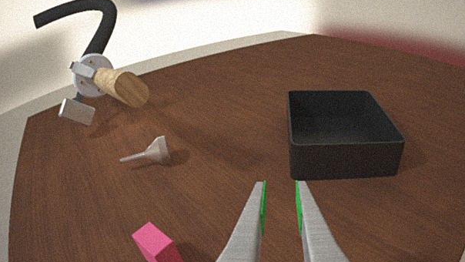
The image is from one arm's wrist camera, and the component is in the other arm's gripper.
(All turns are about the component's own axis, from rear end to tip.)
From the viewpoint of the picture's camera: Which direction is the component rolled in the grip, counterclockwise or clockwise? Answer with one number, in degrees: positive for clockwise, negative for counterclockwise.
15
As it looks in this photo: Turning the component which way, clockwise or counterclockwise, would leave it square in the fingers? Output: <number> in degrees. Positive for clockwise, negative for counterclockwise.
-15
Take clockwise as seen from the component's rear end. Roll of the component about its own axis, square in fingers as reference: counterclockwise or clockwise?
counterclockwise
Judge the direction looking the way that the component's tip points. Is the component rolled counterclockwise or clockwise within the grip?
counterclockwise
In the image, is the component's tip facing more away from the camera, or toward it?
toward
